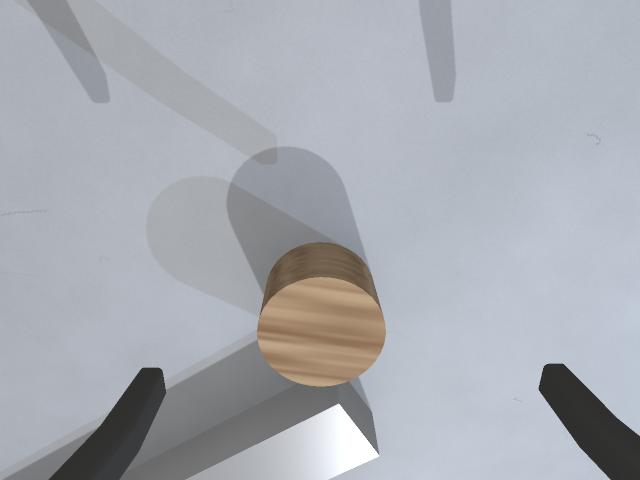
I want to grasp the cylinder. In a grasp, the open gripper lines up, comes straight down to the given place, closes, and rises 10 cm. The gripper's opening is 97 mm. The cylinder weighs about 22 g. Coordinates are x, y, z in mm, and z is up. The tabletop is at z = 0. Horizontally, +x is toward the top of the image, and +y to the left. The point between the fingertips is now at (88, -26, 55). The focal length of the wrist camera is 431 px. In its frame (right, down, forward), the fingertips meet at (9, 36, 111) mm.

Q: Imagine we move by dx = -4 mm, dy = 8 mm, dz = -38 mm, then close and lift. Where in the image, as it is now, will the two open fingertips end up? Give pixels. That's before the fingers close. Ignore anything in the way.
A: (178, 315) and (460, 313)

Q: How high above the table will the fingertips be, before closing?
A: 17 mm

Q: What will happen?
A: It's held firmly, and lifts cleanly.
